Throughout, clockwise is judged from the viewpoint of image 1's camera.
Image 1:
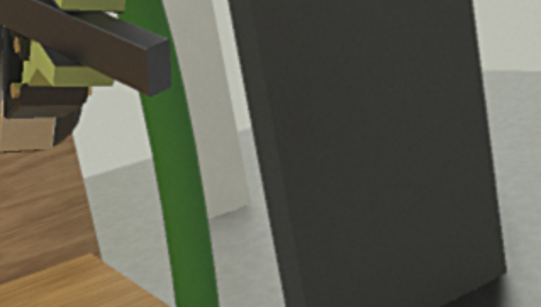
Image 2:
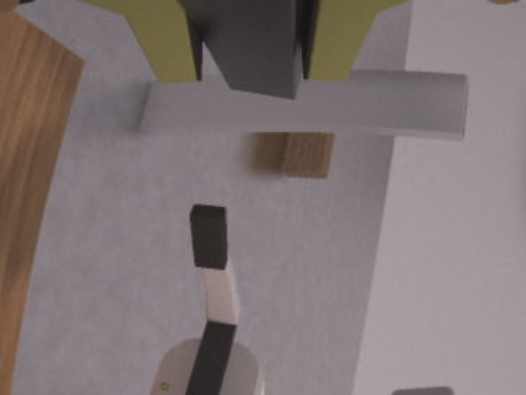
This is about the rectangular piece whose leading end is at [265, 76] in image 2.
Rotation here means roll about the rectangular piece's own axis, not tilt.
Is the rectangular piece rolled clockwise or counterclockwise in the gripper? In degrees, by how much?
counterclockwise, 12°
